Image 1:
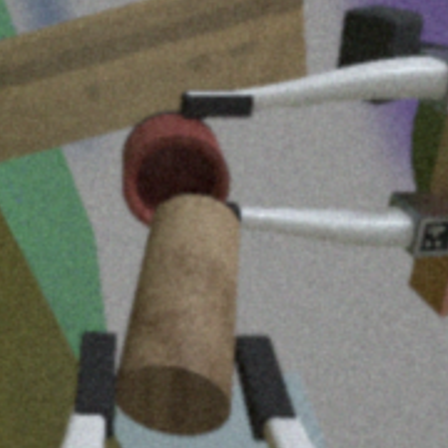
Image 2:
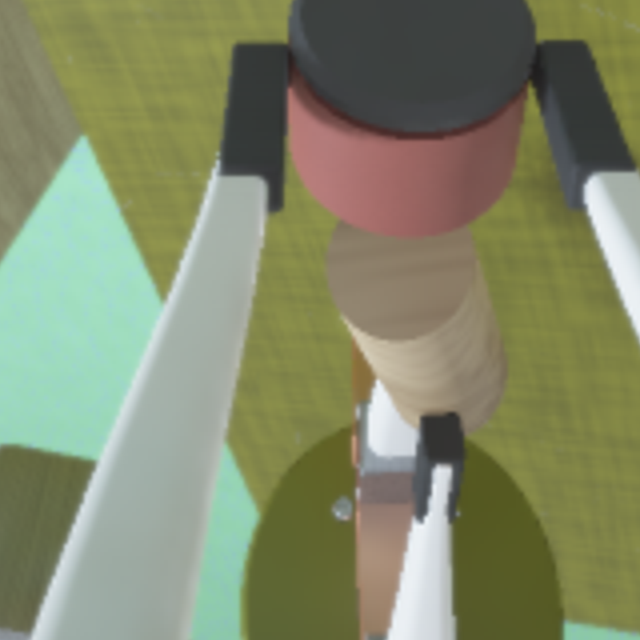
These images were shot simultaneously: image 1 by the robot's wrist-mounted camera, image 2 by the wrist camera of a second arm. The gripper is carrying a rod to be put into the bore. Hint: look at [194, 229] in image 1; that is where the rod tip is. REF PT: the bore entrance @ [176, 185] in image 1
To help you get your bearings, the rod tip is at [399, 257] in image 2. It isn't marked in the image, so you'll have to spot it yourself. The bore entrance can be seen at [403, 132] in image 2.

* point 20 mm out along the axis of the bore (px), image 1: [181, 215]
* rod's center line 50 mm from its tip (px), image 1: [172, 390]
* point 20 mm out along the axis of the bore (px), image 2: [396, 214]
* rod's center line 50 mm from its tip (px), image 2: [443, 360]
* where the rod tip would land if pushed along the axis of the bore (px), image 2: [409, 149]
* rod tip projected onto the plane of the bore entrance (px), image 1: [185, 188]
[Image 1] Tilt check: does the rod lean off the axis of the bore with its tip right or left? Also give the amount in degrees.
right, 13°
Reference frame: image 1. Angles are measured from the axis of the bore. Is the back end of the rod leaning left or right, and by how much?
Left, 13°
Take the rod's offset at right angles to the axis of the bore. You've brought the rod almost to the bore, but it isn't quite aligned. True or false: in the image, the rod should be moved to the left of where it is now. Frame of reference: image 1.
True
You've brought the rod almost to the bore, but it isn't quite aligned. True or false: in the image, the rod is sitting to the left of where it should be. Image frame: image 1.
False
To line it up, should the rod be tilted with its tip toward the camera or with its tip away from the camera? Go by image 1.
Tilt it 11° with its tip away from the camera.
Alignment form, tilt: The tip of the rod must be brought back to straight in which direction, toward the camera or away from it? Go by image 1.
The tip must be brought back 11° away from the camera.
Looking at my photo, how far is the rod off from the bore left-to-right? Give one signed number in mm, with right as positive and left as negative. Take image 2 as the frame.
+1 mm
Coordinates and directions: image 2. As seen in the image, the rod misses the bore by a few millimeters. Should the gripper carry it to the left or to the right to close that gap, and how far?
To the left, 1 mm
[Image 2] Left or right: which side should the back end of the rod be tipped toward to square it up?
Left
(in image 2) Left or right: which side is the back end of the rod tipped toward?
Right
